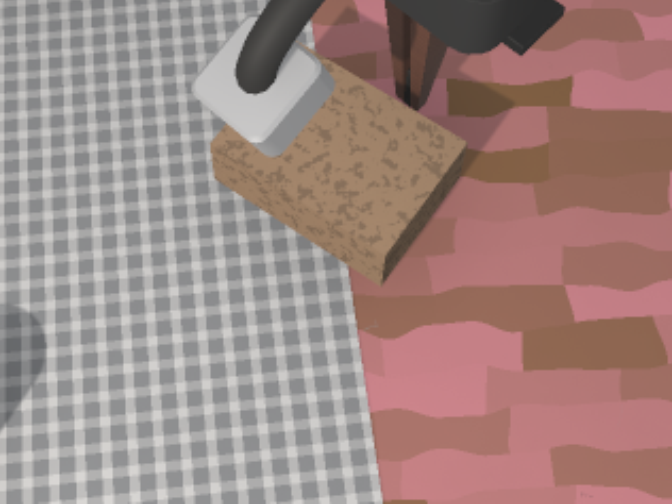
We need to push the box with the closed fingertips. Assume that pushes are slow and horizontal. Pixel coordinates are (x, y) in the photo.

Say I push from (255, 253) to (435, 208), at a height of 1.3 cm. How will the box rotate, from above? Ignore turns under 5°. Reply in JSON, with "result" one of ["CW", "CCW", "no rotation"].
{"result": "CCW"}
